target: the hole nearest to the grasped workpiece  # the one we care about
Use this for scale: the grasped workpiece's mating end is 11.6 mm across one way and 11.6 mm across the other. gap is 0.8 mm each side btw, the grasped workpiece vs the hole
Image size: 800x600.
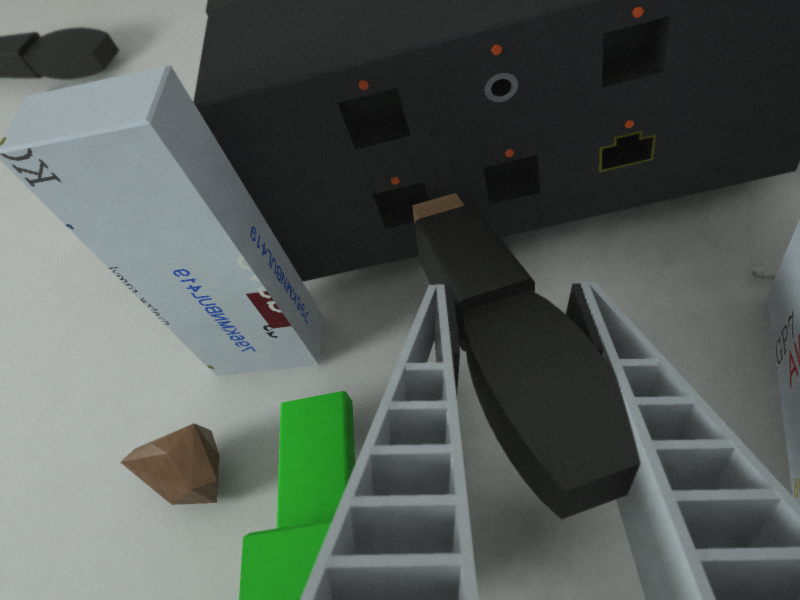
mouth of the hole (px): [404, 206]
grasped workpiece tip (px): [435, 217]
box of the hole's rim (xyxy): [372, 182, 433, 228]
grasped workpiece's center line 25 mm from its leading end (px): [472, 276]
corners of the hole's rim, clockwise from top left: [372, 194], [423, 182], [433, 217], [385, 228]
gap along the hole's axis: 3 mm
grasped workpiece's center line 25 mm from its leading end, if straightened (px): [448, 295]
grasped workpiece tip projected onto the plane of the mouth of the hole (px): [433, 207]
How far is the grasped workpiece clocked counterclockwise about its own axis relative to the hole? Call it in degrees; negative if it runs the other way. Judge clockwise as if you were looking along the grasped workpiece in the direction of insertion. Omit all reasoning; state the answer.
-8
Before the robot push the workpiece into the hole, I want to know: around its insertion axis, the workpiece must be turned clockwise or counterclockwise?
Counterclockwise
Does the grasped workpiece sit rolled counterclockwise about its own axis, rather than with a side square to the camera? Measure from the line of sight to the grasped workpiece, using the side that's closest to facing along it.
no
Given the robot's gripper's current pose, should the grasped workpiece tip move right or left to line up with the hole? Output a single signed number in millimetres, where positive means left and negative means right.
+7
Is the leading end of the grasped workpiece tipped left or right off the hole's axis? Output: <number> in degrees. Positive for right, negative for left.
-14
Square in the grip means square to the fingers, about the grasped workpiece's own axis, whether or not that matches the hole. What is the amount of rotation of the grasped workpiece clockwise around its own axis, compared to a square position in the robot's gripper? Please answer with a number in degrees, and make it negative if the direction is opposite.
-7
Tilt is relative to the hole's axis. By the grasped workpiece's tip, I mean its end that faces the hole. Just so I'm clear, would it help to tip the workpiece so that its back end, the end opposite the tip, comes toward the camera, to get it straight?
No
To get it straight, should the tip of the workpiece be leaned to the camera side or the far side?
Lean it 10° to the camera side.
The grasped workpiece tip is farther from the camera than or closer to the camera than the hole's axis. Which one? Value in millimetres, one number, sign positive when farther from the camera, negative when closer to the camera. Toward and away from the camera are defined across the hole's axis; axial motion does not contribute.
+2
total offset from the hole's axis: 8 mm
